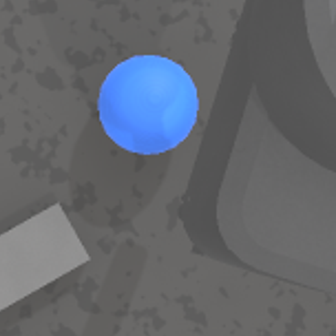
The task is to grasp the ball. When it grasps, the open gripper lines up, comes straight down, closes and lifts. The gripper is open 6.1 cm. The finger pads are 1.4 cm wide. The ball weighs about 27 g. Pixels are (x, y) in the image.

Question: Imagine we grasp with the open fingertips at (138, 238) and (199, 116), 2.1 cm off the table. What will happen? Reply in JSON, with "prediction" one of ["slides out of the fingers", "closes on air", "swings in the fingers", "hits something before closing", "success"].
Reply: {"prediction": "hits something before closing"}
